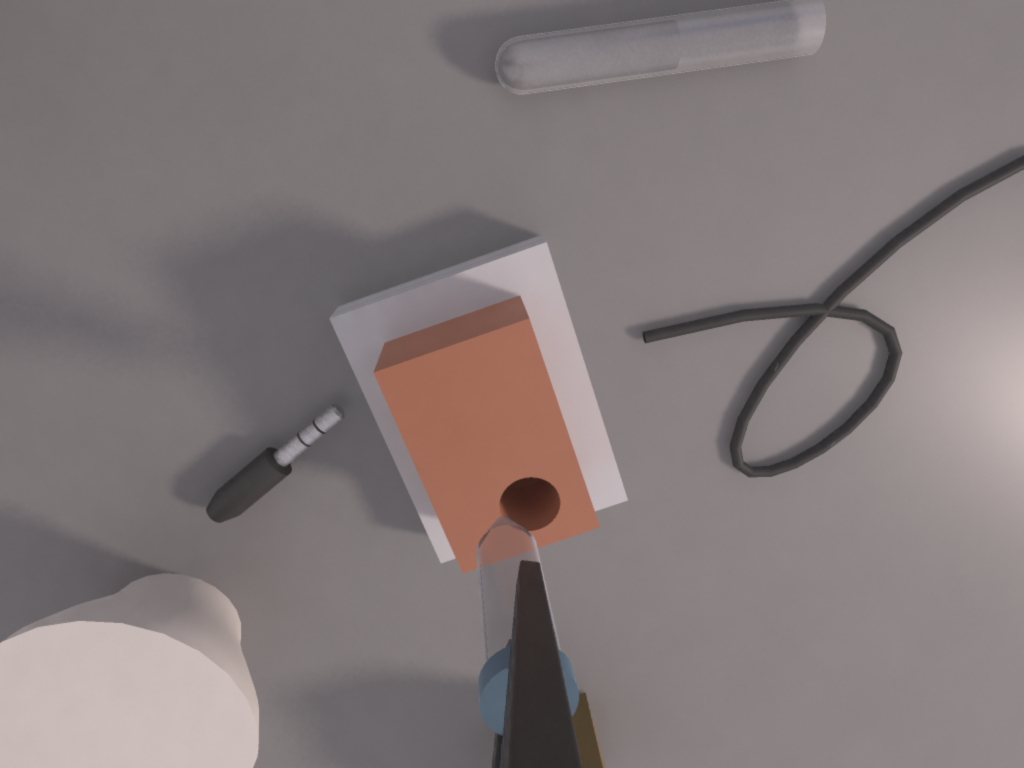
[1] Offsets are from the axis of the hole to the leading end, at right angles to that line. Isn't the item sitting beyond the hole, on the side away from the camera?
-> No

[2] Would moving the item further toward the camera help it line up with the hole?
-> No

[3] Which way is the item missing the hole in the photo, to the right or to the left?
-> It's missing it to the left.
